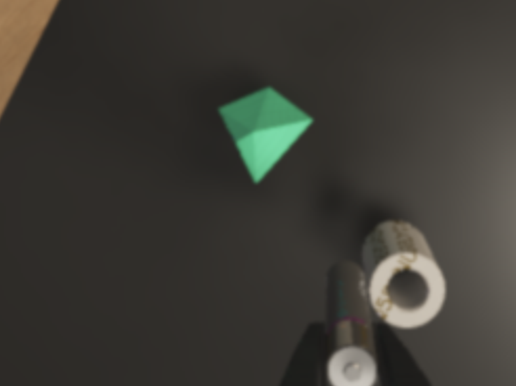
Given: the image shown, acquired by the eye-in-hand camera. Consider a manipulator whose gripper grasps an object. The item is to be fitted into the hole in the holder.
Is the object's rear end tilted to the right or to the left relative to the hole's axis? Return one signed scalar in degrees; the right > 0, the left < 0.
-1

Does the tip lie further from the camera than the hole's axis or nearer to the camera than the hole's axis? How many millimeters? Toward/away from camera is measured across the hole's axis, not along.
Nearer, 13 mm

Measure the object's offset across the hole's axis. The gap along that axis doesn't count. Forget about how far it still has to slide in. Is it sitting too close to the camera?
Yes
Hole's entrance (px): [407, 290]
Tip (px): [345, 279]
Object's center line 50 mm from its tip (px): [352, 370]
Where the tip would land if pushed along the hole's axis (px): [344, 270]
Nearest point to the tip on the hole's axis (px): [410, 300]
